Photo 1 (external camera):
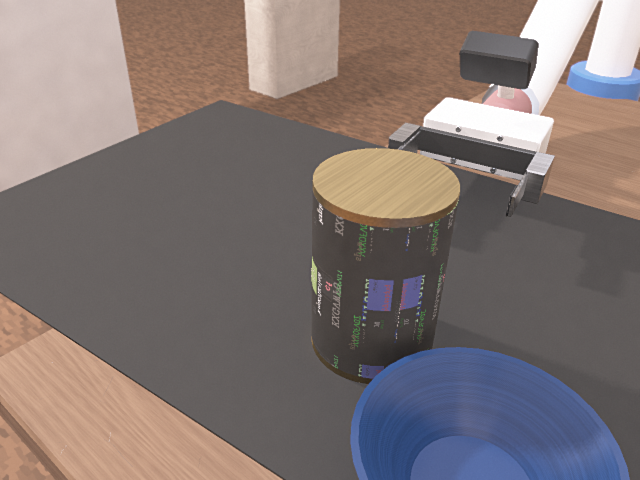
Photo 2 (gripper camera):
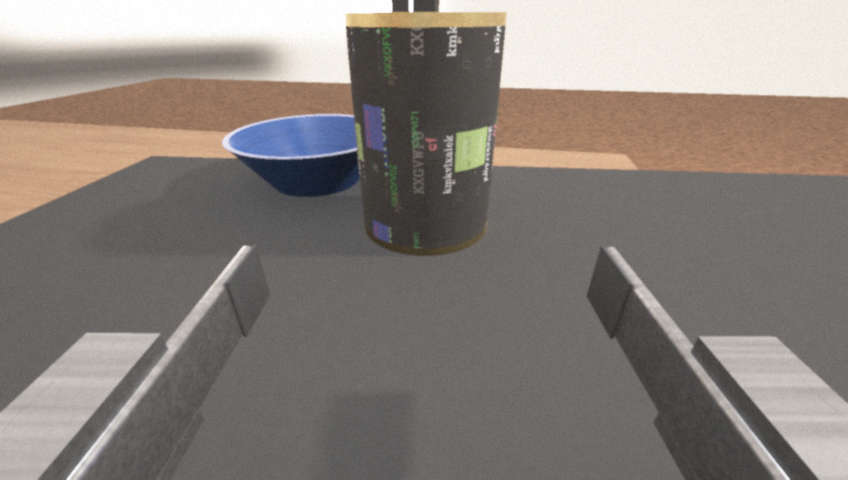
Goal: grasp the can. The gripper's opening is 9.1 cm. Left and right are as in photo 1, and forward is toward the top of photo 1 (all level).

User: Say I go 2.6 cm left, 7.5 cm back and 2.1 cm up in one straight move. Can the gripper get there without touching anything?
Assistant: Yes
